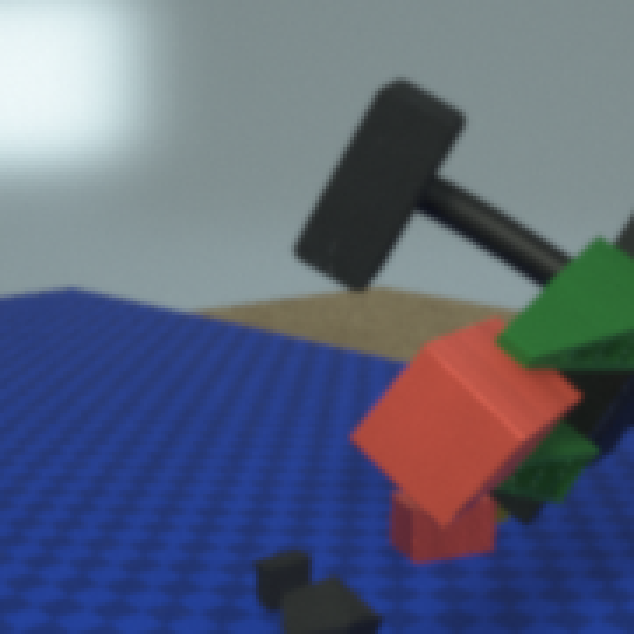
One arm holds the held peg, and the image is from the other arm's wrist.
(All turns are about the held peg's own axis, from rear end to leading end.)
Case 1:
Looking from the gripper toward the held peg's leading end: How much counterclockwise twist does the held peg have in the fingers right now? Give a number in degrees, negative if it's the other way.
+7
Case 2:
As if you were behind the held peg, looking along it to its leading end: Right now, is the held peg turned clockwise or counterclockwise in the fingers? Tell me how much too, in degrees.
7 degrees counterclockwise
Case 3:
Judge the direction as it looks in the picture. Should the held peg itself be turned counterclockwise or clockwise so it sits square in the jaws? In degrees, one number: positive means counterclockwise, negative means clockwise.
+7
